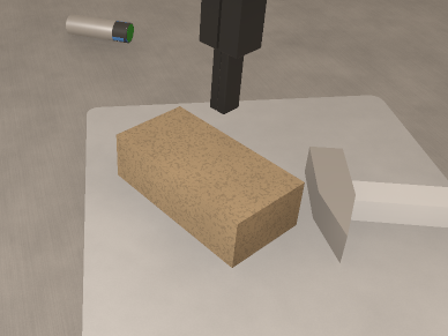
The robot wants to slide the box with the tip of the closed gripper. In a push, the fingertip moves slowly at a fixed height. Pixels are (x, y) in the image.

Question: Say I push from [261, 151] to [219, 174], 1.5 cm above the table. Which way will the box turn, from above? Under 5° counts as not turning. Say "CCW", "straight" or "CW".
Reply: straight
